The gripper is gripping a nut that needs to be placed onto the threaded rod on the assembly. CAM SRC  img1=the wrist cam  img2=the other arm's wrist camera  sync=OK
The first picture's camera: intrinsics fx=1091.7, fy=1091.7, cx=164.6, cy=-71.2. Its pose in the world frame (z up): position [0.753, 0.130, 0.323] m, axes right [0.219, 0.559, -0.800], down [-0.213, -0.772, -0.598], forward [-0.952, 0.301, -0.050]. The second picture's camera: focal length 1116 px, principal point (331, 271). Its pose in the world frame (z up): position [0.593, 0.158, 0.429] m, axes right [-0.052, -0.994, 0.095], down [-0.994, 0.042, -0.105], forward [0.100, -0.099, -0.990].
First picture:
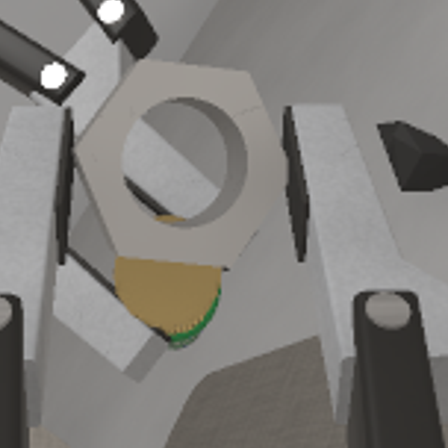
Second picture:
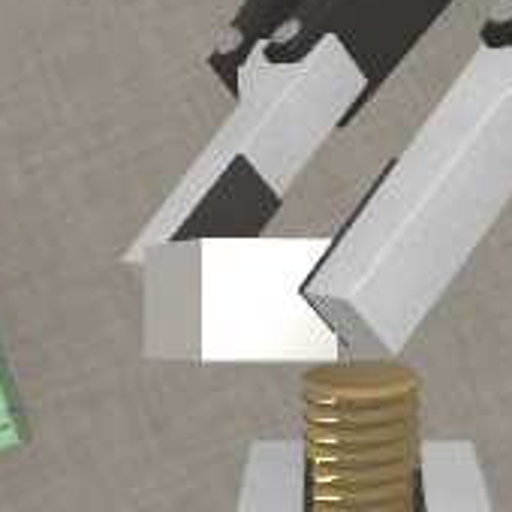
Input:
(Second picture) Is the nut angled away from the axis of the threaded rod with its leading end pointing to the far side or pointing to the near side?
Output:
Near side
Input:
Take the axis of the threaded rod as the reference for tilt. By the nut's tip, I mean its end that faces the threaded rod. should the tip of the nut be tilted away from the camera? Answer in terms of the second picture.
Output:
yes
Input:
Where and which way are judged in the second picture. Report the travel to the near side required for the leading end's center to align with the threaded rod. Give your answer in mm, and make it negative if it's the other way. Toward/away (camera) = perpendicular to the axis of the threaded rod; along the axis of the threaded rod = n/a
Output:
-8.9
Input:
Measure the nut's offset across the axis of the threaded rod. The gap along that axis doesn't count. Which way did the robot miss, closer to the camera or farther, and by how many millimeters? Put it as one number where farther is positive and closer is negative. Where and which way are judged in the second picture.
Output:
-8.9 mm
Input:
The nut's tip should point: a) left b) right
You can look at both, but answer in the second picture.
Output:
b
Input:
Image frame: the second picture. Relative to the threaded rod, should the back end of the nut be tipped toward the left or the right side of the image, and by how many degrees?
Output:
Toward the left side, 2 degrees
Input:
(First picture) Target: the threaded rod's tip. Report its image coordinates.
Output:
(167, 269)
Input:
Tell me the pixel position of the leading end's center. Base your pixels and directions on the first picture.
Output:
(170, 161)
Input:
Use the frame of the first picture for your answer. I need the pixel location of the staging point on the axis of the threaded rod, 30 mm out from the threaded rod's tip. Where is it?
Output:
(166, 249)
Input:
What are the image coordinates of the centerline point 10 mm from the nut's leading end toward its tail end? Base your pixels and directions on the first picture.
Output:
(181, 161)
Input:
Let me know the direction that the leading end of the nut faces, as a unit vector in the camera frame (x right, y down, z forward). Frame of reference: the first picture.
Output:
[-0.15, 0.20, 0.97]
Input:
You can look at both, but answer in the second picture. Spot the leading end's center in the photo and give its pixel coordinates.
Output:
(267, 359)
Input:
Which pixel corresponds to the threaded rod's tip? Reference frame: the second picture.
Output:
(360, 373)
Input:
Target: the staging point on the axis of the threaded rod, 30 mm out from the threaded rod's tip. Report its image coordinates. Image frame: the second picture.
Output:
(356, 140)
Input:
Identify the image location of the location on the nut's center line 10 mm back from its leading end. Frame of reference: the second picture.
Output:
(268, 277)
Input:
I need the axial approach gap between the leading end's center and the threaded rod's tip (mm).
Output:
4.5 mm
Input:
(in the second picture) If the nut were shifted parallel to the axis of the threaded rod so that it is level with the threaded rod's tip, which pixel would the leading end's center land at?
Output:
(268, 395)
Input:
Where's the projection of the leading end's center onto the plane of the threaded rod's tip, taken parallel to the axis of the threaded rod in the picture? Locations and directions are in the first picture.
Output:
(170, 166)
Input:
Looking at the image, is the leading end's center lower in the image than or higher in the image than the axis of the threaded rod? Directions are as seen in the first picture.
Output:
Higher
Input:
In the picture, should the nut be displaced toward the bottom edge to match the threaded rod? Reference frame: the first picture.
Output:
Yes
